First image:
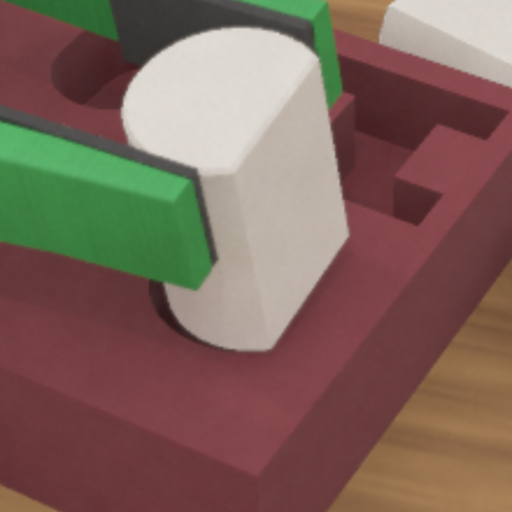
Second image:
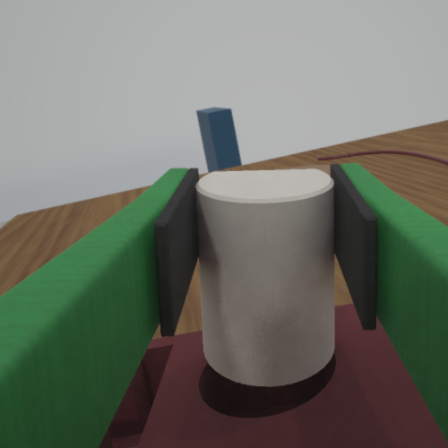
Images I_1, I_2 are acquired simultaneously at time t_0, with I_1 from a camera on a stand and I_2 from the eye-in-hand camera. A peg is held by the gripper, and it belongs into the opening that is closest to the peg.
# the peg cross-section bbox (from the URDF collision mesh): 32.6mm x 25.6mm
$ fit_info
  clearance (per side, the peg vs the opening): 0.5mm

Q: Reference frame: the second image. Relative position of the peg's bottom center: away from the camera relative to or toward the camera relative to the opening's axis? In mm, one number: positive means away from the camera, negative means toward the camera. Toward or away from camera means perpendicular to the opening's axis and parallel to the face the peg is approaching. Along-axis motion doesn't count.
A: 3.7

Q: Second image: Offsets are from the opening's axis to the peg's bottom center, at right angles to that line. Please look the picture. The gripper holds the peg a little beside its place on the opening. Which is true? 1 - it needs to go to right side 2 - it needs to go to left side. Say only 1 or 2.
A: 2

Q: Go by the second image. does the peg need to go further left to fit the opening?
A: yes

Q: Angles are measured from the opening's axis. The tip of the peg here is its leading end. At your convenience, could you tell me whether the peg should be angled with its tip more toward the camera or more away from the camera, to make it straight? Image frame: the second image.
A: Toward

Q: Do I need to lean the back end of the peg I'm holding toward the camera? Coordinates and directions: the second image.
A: No.

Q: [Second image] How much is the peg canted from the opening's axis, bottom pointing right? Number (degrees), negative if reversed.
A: -8

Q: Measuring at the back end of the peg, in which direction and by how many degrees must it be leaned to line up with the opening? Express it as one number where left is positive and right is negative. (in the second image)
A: +8°
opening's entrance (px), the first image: [247, 281]
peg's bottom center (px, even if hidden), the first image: [263, 277]
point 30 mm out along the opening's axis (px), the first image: [244, 144]
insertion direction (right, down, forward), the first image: [0.00, 0.82, 0.58]
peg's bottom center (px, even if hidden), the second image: [269, 343]
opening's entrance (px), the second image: [267, 367]
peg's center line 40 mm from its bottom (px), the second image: [265, 189]
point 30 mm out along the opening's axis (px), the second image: [244, 249]
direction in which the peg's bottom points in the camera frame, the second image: [0.02, 0.99, 0.15]
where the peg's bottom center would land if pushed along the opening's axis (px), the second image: [271, 357]
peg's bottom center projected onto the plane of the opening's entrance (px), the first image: [263, 293]
